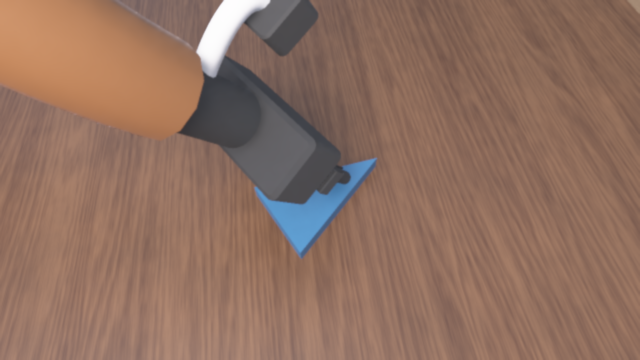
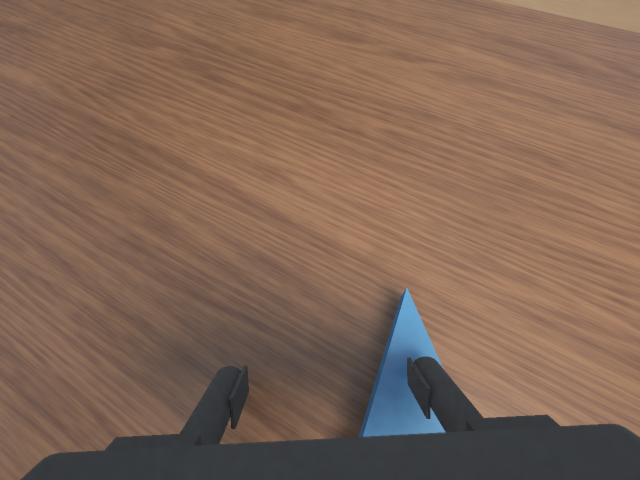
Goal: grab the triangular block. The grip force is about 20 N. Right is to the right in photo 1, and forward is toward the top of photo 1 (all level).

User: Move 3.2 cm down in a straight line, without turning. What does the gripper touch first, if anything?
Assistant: The triangular block
